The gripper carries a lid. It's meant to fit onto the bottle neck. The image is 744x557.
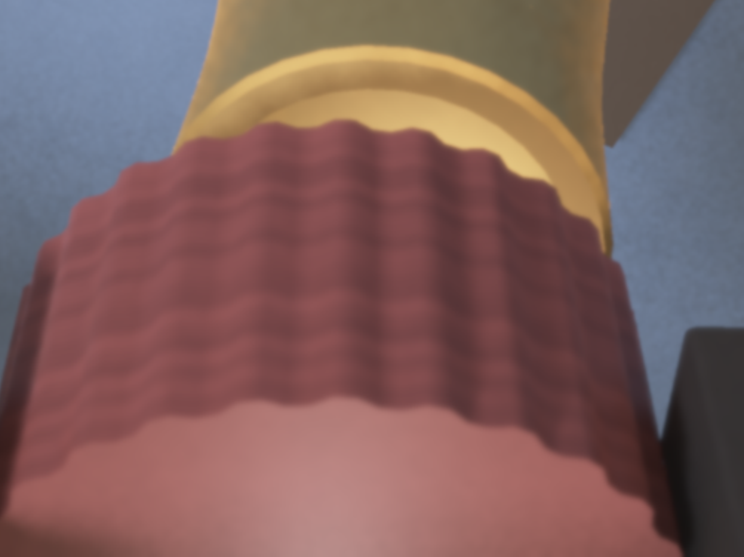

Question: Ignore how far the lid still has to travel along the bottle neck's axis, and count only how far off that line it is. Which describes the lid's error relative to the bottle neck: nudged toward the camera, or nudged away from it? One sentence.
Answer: It's nudged away from the camera.
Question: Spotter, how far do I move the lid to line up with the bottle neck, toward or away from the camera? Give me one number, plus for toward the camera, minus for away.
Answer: +1.1 mm
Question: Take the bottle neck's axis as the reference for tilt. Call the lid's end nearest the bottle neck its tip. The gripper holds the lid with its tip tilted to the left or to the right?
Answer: The tip is tilted to the left.
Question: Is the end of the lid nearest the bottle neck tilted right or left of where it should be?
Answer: left
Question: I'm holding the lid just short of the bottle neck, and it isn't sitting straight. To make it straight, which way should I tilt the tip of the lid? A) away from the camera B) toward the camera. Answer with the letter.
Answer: A
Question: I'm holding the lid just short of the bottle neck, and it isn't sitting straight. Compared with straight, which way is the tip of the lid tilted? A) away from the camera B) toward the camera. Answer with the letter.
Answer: B
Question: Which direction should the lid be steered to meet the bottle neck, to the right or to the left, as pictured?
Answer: It should be steered to the right.
